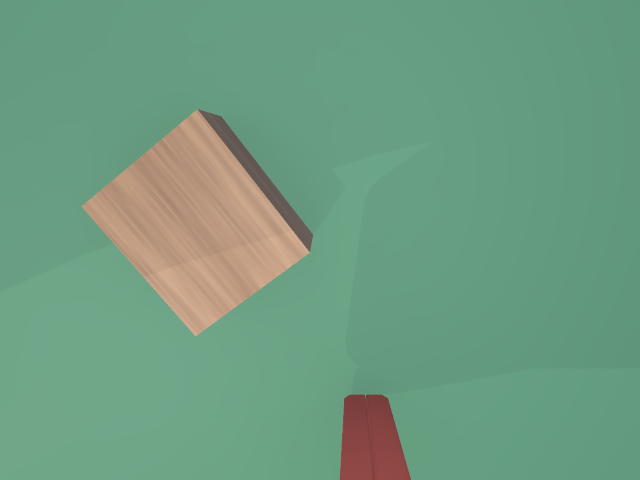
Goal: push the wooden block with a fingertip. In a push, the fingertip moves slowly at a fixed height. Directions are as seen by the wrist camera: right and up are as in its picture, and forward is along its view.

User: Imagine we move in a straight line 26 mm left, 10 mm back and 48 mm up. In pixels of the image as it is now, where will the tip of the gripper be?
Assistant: (268, 226)

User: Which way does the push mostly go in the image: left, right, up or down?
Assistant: up

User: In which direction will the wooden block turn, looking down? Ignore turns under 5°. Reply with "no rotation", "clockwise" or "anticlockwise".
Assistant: anticlockwise
